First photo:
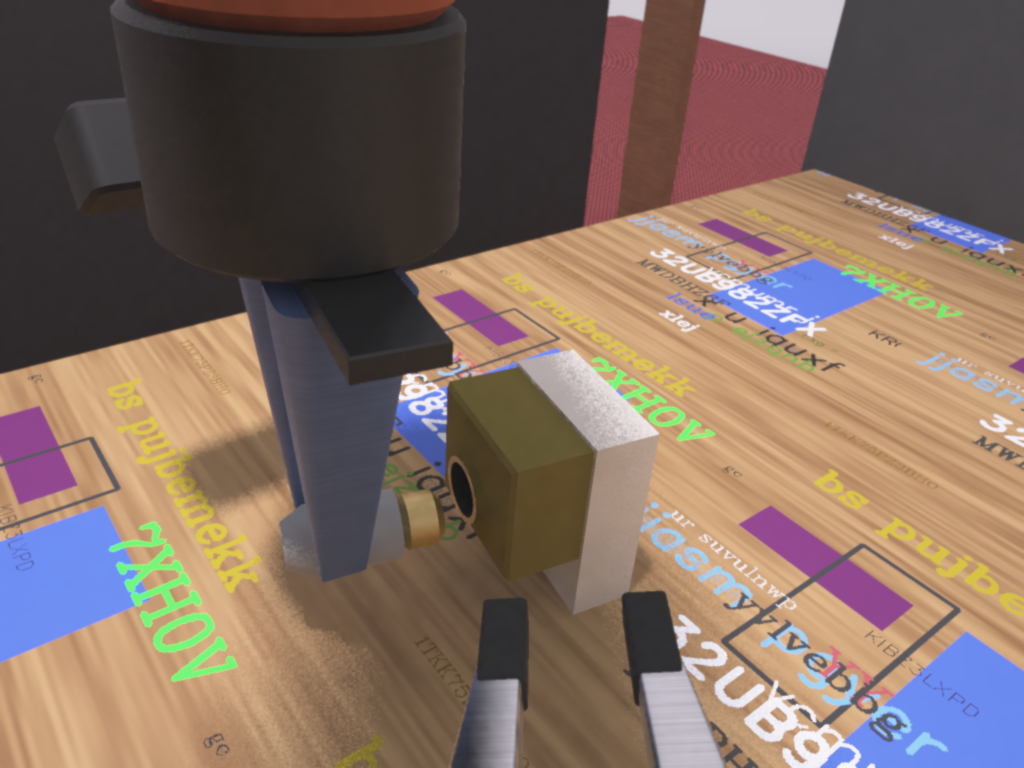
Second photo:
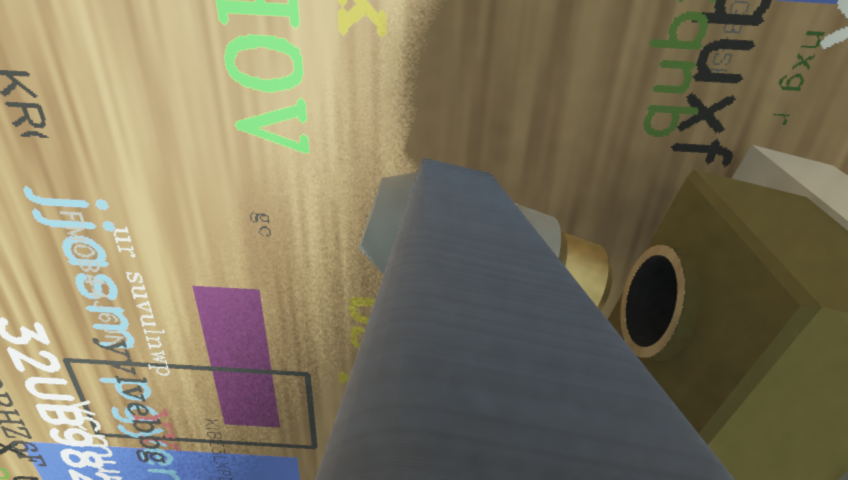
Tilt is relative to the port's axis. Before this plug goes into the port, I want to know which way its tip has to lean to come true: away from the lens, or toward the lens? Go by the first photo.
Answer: Away from the lens
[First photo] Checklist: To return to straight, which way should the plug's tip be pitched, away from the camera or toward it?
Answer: The tip should be pitched 5° away from the camera.
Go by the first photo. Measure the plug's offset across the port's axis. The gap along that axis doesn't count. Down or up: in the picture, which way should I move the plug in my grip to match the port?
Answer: up
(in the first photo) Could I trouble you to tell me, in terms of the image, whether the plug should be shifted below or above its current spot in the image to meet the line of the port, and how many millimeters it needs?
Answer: Above, 5.9 mm
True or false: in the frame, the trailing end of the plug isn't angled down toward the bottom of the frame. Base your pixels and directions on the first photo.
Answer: True
